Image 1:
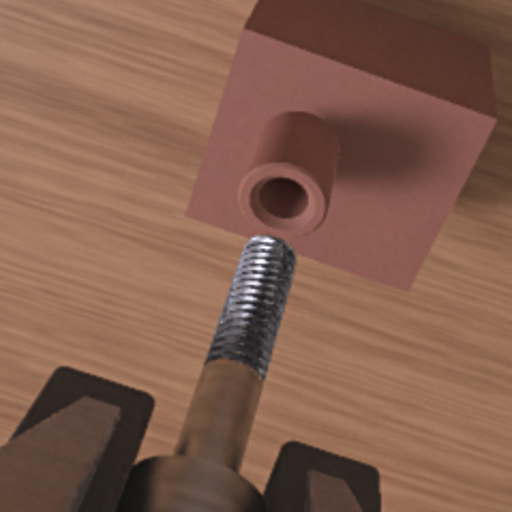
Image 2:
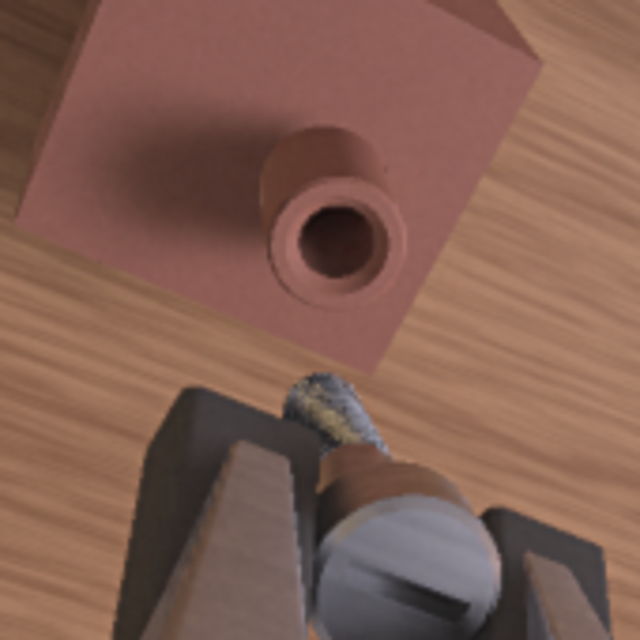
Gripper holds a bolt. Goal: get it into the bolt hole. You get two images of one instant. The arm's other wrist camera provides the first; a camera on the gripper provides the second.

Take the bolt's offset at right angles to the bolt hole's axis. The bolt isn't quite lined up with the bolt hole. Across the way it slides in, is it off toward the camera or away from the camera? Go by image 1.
toward

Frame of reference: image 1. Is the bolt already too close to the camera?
Yes

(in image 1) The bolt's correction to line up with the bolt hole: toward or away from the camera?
Away

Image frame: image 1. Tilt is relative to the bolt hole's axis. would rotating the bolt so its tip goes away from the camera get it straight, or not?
yes
